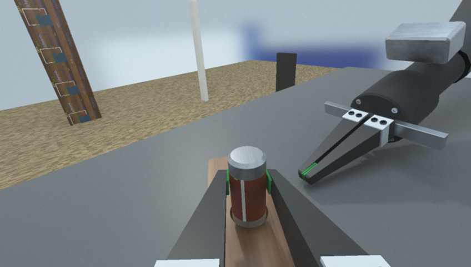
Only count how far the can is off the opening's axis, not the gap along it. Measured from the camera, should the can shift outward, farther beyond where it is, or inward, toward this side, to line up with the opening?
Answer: Outward
